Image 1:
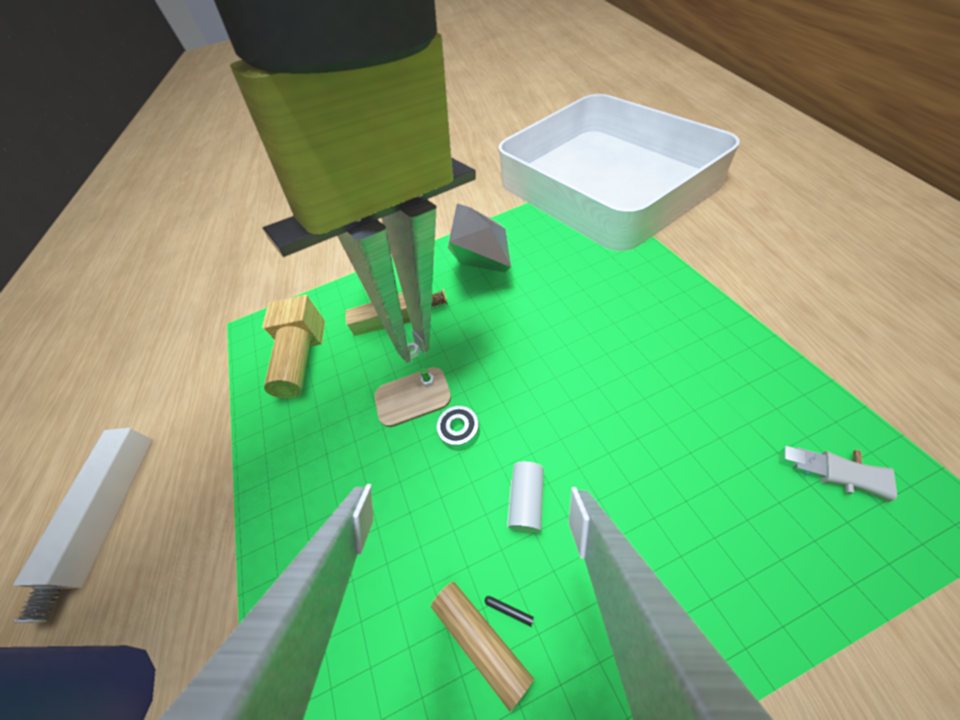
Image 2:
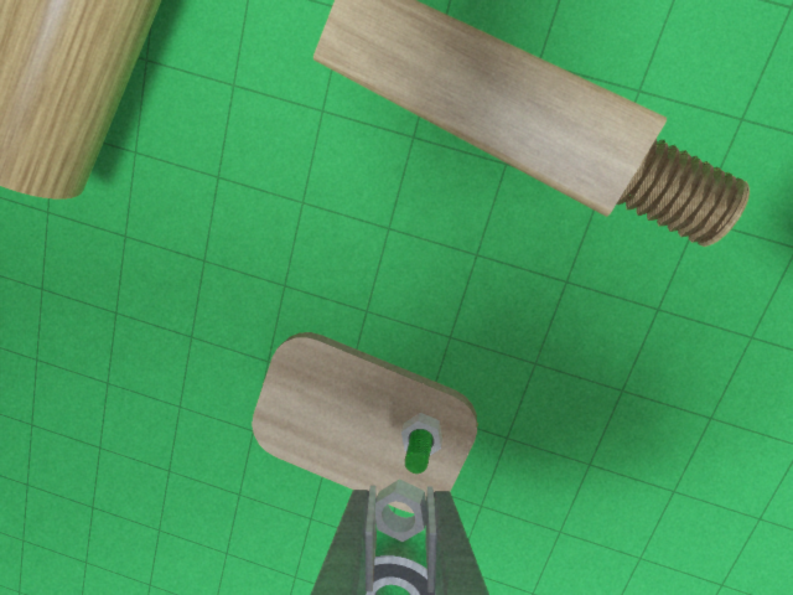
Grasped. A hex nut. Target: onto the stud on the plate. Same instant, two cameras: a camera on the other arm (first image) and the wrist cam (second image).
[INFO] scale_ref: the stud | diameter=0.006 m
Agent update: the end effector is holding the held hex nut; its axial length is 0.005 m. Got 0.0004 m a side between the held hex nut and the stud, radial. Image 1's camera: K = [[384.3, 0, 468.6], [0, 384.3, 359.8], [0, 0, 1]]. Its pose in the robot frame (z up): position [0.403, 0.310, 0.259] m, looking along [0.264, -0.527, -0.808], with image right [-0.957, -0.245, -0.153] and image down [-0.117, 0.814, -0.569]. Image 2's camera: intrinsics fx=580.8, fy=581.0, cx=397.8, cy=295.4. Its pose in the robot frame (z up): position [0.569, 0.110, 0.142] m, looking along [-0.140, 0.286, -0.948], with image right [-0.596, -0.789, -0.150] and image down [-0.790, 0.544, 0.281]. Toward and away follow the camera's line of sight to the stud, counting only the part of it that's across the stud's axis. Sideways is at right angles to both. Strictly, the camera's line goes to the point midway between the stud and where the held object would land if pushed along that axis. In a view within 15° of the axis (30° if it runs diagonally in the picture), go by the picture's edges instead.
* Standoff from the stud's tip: 20 mm
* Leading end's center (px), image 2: (403, 502)
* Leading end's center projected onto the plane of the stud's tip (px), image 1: (420, 368)
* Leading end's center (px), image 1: (413, 352)
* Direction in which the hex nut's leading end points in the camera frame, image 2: [0.22, -0.23, 0.95]
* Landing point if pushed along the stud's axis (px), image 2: (415, 449)
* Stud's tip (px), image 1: (423, 370)
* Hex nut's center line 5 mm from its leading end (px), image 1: (411, 348)

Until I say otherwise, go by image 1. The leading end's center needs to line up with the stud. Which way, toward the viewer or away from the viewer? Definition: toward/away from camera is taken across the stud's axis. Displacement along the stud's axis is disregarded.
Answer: Toward
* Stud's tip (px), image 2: (415, 463)
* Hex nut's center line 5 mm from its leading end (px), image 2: (398, 516)
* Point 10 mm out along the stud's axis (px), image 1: (420, 363)

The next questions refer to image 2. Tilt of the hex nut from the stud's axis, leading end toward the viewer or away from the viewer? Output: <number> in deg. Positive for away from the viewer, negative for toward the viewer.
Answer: 2
